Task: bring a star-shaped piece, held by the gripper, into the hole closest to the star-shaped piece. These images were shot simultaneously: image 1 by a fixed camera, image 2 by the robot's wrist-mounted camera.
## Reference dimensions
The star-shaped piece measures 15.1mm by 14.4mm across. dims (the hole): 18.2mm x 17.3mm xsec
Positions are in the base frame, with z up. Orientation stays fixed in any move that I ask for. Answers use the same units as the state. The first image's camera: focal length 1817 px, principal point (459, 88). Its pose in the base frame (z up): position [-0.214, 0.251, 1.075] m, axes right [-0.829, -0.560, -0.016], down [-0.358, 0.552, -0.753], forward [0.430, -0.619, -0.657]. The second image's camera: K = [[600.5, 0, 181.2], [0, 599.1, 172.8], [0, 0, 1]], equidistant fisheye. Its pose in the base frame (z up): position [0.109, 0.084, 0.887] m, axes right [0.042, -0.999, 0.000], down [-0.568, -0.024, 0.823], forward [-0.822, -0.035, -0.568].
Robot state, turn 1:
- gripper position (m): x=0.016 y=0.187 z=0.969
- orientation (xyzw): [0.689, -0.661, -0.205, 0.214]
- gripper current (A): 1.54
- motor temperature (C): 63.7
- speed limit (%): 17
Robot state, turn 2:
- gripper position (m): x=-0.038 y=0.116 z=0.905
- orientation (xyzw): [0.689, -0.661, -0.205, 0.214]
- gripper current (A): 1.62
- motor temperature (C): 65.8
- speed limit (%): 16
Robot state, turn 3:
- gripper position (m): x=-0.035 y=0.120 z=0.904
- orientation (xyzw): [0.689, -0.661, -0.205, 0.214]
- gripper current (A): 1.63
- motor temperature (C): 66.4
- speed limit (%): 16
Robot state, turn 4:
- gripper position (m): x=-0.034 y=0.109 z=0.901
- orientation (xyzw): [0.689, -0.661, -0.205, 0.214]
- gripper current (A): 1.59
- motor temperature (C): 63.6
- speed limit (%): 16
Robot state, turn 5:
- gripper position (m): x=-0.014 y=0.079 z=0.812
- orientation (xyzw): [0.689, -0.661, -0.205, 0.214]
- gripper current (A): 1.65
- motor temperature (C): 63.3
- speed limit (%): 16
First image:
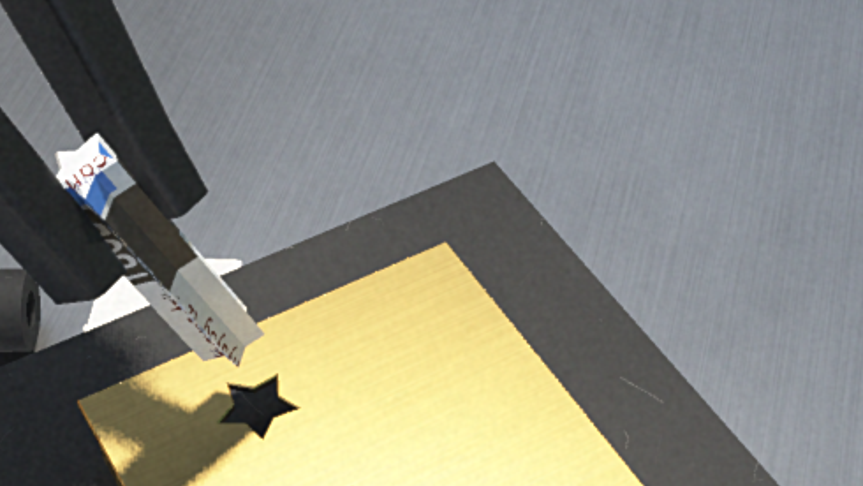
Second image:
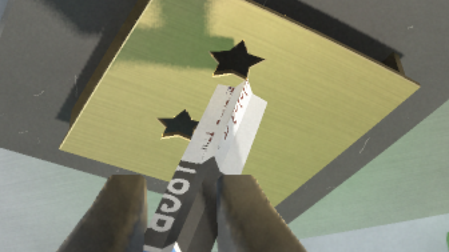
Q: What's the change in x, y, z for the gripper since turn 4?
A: x=0.020 y=-0.030 z=-0.089

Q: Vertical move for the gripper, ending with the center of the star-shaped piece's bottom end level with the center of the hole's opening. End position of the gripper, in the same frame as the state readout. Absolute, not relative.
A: x=-0.014 y=0.079 z=0.793
